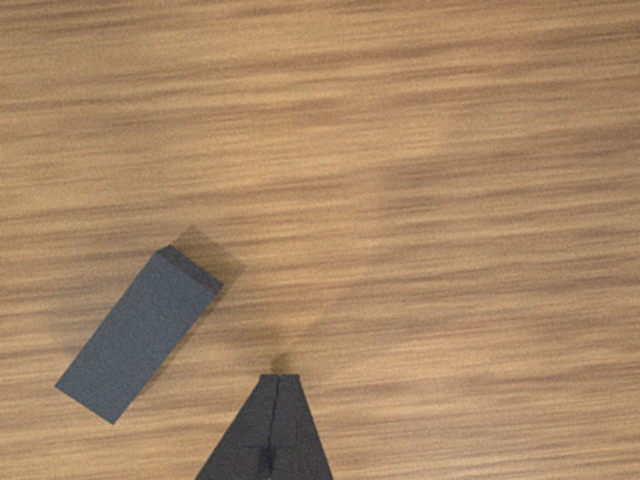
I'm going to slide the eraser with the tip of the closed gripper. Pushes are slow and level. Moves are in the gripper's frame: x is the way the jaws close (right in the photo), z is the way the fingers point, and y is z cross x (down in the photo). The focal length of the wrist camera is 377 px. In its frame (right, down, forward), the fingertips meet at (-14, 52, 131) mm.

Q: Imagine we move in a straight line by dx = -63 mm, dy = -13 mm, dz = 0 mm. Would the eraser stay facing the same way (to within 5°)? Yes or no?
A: No
